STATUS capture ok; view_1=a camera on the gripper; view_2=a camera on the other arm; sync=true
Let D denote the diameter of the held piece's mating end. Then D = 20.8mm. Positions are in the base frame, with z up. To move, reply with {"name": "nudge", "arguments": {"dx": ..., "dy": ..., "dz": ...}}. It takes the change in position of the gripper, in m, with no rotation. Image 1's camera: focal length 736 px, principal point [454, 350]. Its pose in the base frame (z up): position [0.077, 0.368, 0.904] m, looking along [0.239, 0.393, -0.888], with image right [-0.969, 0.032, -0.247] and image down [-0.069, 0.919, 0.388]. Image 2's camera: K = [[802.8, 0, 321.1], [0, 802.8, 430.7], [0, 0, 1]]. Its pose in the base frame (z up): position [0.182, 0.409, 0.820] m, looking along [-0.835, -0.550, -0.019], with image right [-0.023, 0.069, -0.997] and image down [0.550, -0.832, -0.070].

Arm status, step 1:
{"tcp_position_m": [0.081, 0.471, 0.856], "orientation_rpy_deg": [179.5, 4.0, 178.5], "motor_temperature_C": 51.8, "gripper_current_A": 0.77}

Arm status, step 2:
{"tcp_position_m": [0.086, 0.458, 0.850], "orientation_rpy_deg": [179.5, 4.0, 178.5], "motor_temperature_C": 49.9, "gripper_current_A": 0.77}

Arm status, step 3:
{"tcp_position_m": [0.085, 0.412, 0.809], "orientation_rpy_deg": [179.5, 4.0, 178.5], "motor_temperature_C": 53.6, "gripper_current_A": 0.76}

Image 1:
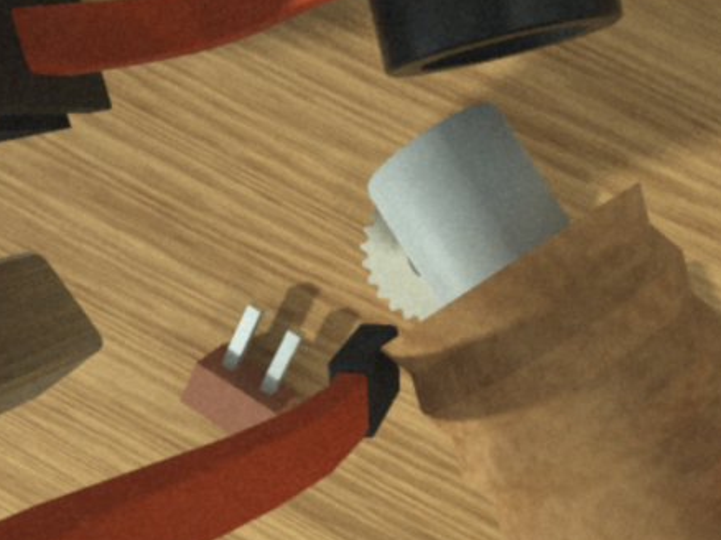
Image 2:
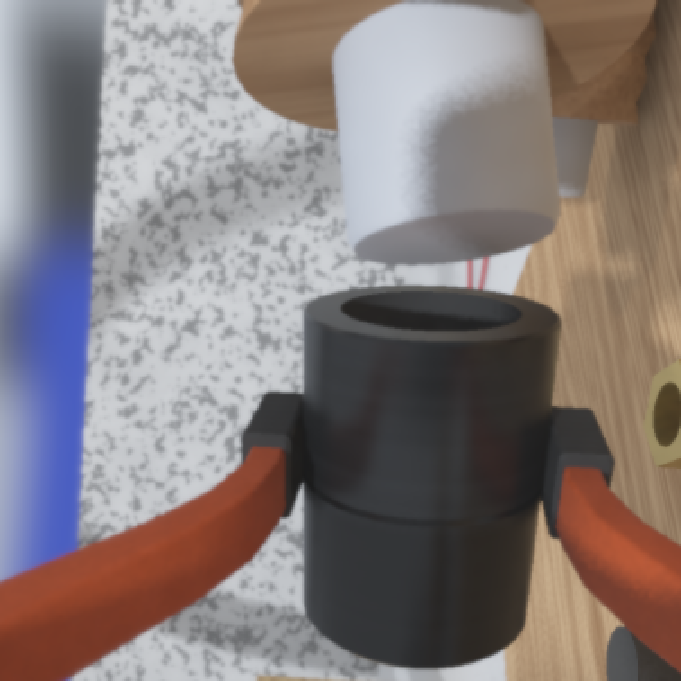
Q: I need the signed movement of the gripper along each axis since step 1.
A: [0.004, -0.059, -0.047]

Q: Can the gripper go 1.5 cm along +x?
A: {"name": "nudge", "arguments": {"dx": 0.015, "dy": 0.000, "dz": 0.000}}
